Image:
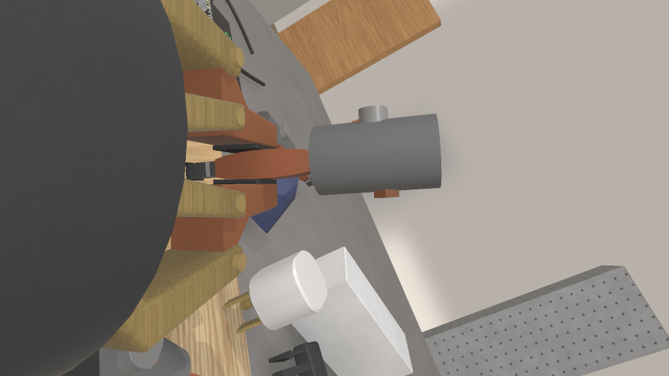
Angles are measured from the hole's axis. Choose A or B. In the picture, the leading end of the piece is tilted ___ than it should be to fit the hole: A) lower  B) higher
A
